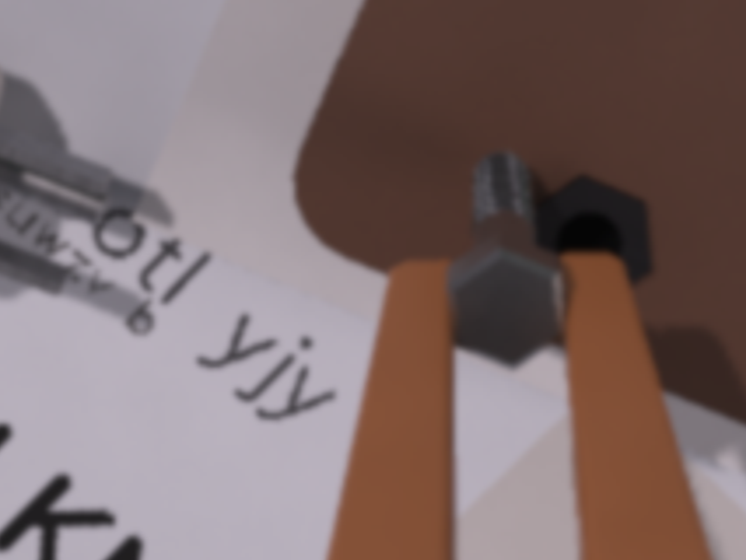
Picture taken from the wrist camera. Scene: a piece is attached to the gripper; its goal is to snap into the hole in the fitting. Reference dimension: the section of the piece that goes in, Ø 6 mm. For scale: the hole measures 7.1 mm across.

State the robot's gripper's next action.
Move the piece 9.1 mm right and 7.9 mm toward the bottom of the picture. Then push it straight in.
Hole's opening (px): (589,244)
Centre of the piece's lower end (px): (501,178)
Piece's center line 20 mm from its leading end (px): (503,233)
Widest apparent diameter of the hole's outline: 68 px
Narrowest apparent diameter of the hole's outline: 65 px
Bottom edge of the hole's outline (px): (589,276)
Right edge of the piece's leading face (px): (529,178)
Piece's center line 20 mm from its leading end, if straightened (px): (503,230)
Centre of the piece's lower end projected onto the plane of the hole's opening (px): (501,172)
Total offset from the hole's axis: 12.0 mm
